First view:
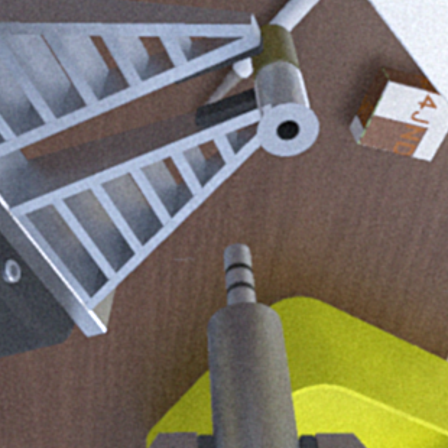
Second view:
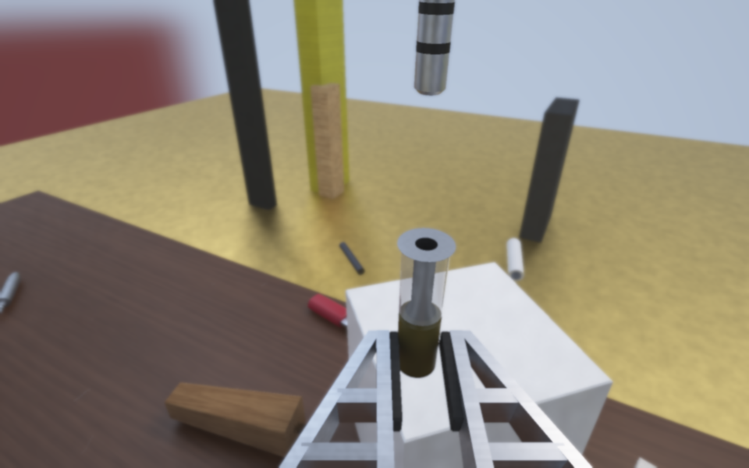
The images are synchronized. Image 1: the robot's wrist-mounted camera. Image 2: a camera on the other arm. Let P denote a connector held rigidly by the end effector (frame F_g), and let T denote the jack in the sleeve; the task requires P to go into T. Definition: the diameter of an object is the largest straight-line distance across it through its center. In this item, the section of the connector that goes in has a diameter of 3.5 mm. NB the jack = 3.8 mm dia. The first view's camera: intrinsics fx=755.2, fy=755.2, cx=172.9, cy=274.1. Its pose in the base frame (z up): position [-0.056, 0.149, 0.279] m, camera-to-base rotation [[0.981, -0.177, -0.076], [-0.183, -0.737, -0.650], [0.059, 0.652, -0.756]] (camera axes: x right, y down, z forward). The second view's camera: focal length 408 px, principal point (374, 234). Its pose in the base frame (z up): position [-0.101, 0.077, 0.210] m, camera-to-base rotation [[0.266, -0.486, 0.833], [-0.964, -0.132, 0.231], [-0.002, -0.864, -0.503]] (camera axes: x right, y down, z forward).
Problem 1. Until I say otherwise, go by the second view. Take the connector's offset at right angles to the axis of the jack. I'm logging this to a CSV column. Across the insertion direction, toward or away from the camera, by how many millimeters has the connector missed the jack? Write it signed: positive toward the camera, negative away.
9.7
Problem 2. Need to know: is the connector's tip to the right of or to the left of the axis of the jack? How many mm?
1.2 mm left
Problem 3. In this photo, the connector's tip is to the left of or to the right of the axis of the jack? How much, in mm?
1.2 mm left
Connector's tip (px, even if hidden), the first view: (236, 251)
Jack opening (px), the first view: (287, 130)
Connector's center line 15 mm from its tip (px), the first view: (244, 334)
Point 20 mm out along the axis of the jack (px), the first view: (303, 207)
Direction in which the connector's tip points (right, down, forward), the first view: [0.00, -0.68, 0.73]
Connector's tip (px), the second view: (429, 92)
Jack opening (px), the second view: (426, 244)
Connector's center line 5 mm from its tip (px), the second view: (433, 42)
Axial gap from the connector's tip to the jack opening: 27.2 mm
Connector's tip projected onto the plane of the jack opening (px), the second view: (415, 281)
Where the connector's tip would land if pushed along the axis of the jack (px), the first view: (226, 139)
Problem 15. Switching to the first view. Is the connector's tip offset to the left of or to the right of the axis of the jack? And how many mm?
9.8 mm left
